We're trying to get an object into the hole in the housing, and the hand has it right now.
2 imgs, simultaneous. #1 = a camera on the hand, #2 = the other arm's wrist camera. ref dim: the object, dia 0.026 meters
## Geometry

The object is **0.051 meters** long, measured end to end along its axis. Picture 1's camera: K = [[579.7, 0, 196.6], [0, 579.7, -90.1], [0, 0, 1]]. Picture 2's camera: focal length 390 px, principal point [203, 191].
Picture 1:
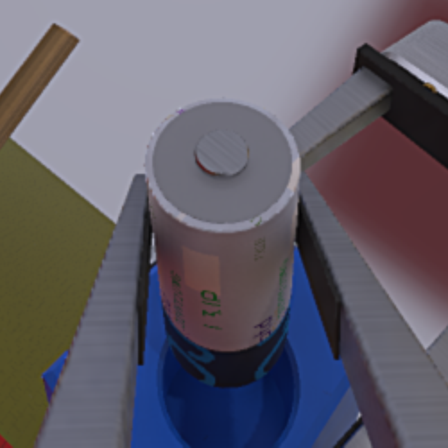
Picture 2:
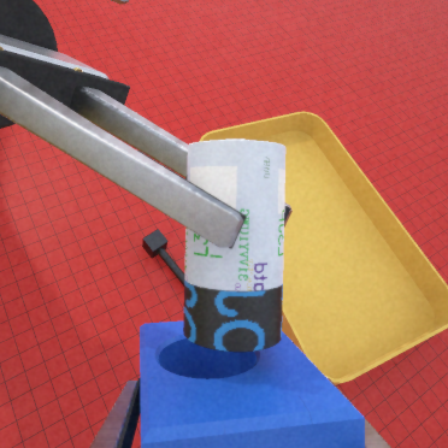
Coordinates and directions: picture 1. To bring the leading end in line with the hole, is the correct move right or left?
right
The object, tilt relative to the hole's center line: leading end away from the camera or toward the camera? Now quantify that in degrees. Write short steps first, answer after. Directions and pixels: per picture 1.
If it were straight, the object would be seen about 26° from end-on
It's seen about 26° from end-on
Its back end leans 26 - 26 = 0°
=> 0 degrees
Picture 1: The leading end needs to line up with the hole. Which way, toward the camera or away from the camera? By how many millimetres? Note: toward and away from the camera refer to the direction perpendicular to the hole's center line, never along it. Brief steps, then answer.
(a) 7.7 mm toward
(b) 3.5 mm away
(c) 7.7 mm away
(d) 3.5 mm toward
Picture 1: leading end at [226, 314], hole at [228, 374]
Picture 2: leading end at [232, 333], hole at [207, 352]
Let g be the gap along the axis, d the offset away from picture 1's camera, and s the offset to the right in picture 1
s ≈ -1.4 mm
In picture 1 it looks 9.7 mm out along the axis: 0.38 g + 0.92 d + 0.01 s = 9.7
In picture 2 it looks 4.5 mm out along the axis: 0.91 g - 0.28 d - 0.3 s = 4.5
Solving: g = 6.9 mm, d = 7.7 mm
=> a
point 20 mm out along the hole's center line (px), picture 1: [232, 322]
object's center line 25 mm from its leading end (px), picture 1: [224, 244]
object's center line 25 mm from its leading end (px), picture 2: [234, 239]
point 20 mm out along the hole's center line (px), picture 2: [207, 280]
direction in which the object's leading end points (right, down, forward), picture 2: [-0.02, 1.00, -0.01]
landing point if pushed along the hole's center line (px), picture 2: [232, 359]
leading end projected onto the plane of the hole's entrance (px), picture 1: [224, 331]
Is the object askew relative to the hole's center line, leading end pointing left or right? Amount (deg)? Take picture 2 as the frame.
1 degree left
